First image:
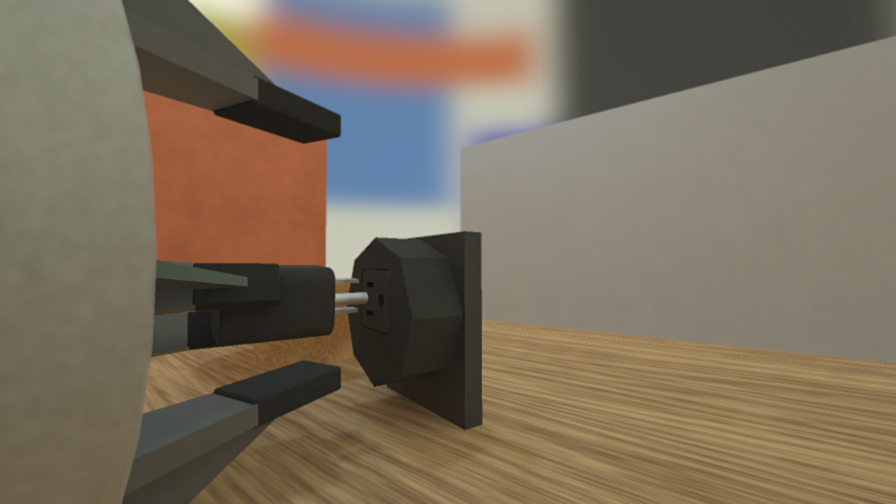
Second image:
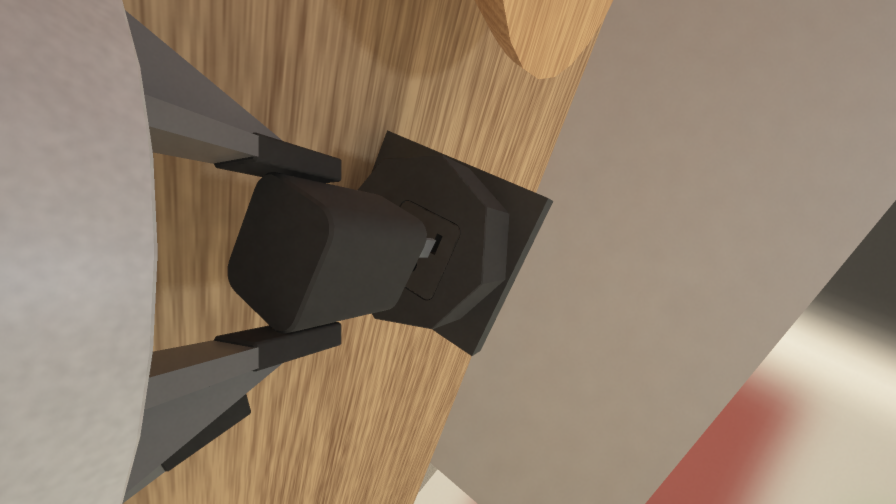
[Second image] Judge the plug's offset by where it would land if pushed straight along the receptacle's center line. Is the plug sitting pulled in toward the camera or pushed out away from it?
Pulled in toward the camera, 1.6 mm.
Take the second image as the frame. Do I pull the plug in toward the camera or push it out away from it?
Push it out away from the camera, 1.6 mm.
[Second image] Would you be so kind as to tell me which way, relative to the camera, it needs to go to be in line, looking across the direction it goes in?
Away from the camera
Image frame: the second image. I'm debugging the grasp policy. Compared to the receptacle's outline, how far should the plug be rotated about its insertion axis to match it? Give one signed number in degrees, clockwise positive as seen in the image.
-3°
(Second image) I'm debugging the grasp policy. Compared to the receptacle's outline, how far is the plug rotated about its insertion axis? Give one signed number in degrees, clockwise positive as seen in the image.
3°
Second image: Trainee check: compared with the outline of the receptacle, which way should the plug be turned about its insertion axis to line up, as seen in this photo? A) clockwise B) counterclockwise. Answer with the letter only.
B
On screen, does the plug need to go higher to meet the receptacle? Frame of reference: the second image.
Yes
